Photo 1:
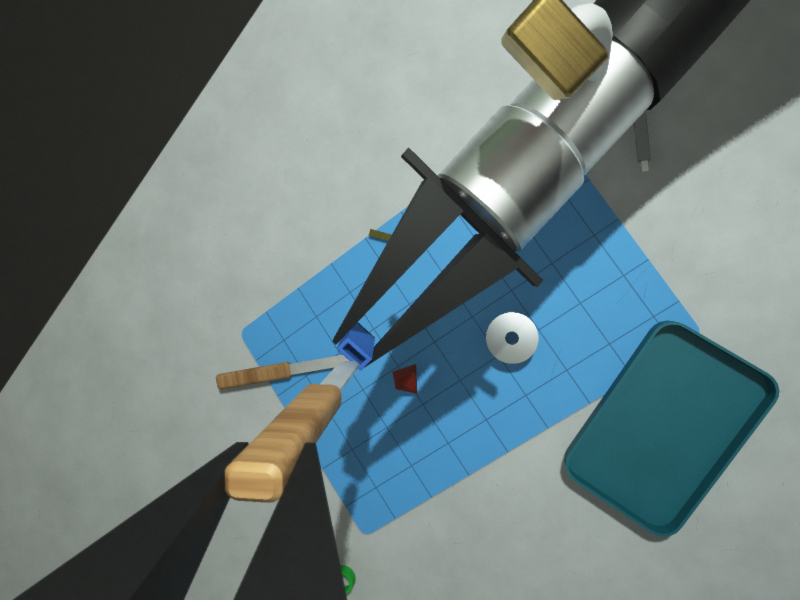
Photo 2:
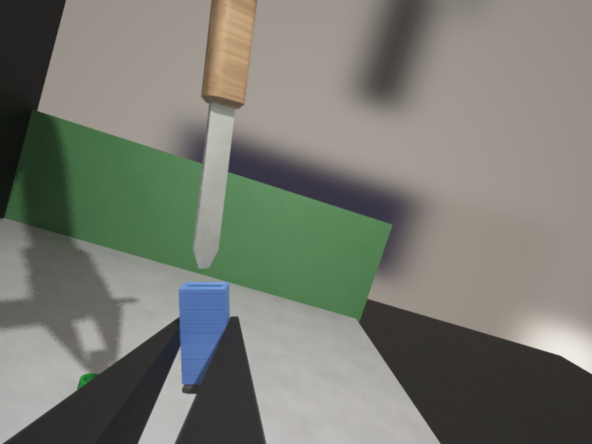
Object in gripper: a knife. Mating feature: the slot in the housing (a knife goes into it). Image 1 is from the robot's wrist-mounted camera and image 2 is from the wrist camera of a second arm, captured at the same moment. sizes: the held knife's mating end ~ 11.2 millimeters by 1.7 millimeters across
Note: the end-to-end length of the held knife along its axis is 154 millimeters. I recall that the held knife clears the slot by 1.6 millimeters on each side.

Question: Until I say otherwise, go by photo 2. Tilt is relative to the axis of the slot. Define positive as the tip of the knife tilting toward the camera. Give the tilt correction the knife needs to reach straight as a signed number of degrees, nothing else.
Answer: 2

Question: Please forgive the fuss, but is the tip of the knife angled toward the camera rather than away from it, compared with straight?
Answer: No

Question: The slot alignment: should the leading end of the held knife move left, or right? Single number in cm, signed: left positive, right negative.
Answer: -0.01

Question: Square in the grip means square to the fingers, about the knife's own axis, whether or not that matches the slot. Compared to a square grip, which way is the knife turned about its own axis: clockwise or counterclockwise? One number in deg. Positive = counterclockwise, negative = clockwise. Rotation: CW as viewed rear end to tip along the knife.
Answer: 0

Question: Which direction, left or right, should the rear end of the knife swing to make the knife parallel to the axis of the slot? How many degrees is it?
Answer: left, 8°

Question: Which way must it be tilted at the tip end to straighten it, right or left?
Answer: right

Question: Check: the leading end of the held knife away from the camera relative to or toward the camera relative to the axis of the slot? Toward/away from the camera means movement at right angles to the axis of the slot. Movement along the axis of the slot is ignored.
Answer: away

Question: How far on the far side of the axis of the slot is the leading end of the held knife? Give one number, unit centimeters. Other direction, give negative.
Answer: 0.23

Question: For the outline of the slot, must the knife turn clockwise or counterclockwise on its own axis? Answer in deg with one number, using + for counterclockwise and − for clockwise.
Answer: -43

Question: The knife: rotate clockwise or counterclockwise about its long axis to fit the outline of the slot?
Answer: clockwise

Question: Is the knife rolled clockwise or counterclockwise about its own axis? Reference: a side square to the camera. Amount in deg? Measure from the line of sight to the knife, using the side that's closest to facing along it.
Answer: counterclockwise, 31°
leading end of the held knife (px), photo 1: x=351, y=361
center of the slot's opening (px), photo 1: x=354, y=354
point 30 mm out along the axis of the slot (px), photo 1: x=349, y=372
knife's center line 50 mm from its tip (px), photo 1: x=332, y=385
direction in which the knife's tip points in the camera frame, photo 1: [0.09, -0.11, 0.99]
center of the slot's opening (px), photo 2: x=204, y=284
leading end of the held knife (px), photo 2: x=203, y=268
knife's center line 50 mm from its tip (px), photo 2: x=217, y=149
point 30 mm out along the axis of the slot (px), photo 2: x=202, y=213
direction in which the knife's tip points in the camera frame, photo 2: [-0.14, 0.98, 0.12]
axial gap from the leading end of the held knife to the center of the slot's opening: 0.66 cm
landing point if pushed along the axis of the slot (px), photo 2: x=204, y=283
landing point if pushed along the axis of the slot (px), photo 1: x=352, y=357
